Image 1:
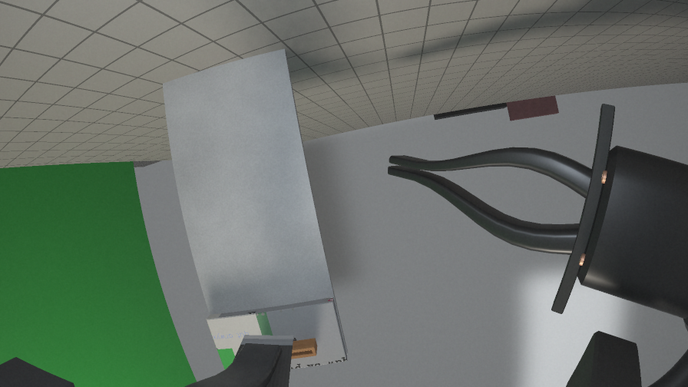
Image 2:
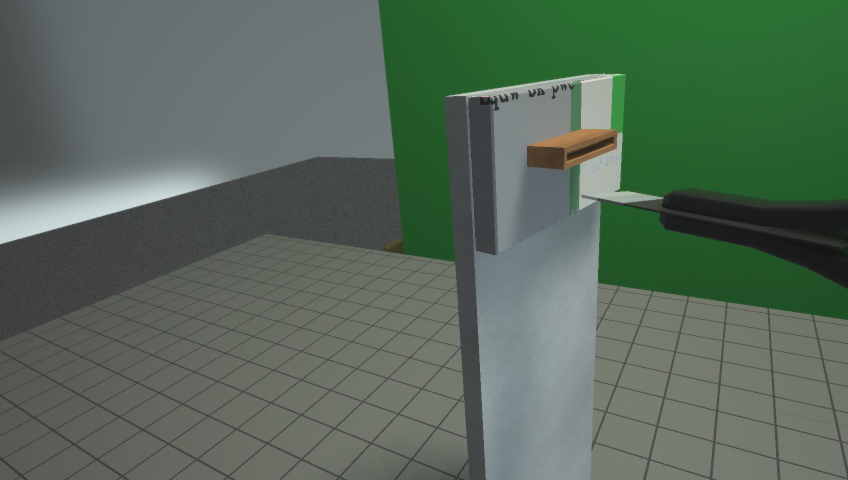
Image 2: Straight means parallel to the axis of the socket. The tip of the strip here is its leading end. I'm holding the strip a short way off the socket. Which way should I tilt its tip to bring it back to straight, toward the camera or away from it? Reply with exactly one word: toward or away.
toward
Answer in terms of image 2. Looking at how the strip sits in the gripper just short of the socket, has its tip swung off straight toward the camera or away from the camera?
Its tip has swung 4.2° away from the camera.
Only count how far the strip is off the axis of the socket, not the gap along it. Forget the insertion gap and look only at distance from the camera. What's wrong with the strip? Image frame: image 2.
Too far from the camera.
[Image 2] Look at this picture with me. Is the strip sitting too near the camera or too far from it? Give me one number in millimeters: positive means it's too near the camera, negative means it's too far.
-8.2 mm
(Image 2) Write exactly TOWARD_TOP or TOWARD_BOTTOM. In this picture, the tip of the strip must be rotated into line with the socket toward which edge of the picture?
TOWARD_BOTTOM
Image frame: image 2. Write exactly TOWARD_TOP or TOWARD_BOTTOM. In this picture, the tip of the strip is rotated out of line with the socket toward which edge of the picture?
TOWARD_TOP
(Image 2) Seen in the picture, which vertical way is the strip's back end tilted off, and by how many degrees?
Down, 3.9°
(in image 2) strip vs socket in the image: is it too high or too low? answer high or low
low
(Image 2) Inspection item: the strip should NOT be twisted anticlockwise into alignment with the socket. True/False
False
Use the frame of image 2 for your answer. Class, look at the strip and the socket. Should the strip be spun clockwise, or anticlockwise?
anticlockwise
